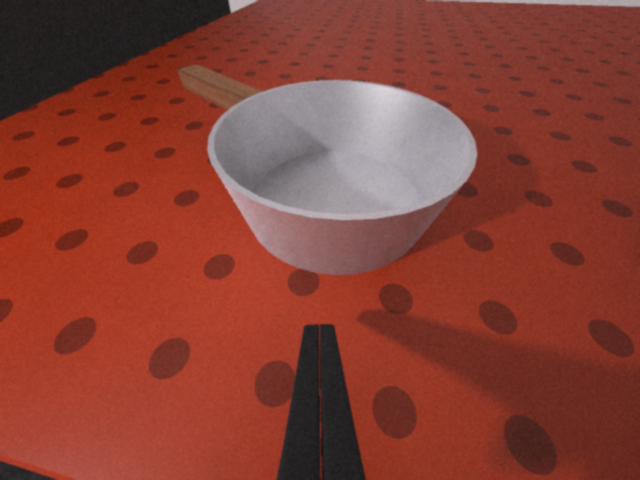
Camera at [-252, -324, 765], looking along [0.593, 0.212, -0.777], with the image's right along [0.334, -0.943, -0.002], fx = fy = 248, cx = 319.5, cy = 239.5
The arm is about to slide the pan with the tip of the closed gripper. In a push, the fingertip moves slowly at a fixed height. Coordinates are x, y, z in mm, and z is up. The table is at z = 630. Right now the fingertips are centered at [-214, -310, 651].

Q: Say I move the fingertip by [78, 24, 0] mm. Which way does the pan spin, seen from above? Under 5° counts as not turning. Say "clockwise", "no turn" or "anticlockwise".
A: no turn
